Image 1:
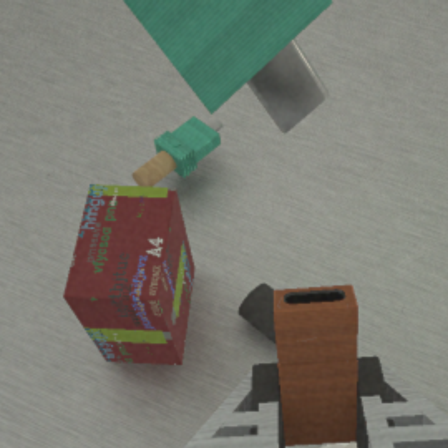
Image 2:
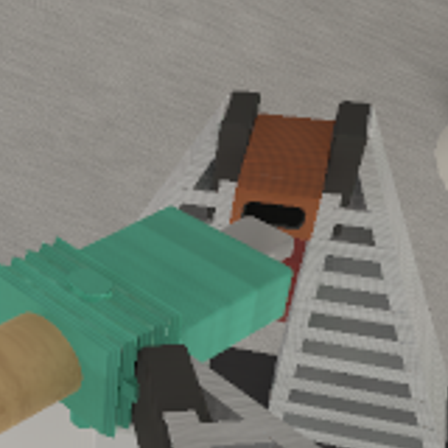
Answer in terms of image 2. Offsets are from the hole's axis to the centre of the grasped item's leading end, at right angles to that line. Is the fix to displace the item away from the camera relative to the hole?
Yes
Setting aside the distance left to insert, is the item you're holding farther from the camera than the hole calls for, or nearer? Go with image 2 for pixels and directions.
Nearer
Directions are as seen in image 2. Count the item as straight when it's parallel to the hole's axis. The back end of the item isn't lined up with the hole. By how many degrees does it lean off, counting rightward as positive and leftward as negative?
-34°
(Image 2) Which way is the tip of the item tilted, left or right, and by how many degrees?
Right, 34 degrees
